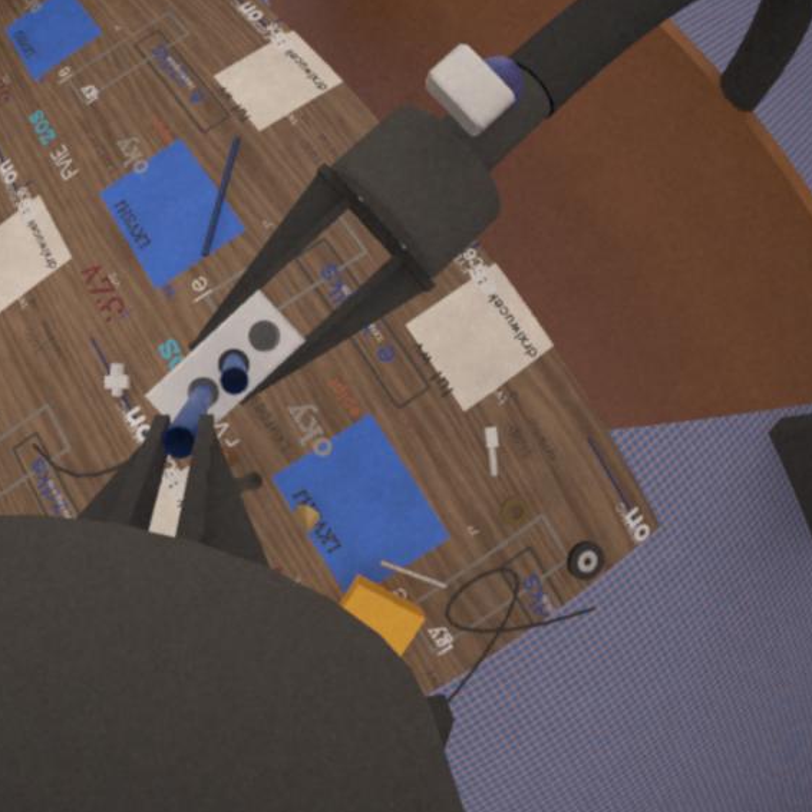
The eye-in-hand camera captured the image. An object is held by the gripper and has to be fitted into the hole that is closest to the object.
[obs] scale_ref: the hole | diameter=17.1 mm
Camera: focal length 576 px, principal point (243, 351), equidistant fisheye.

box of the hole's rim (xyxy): [187, 376, 219, 408]
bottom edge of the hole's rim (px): (203, 408)
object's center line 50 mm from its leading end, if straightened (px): (197, 404)
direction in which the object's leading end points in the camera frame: [-0.02, -0.02, 1.00]
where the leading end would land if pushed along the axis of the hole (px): (203, 393)
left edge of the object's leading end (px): (194, 393)
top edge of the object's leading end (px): (203, 384)
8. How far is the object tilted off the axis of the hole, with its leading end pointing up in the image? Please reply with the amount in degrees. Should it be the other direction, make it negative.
0
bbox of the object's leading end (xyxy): [194, 384, 212, 402]
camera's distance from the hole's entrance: 30.6 cm
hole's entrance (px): (203, 392)
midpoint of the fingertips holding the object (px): (186, 425)
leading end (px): (203, 393)
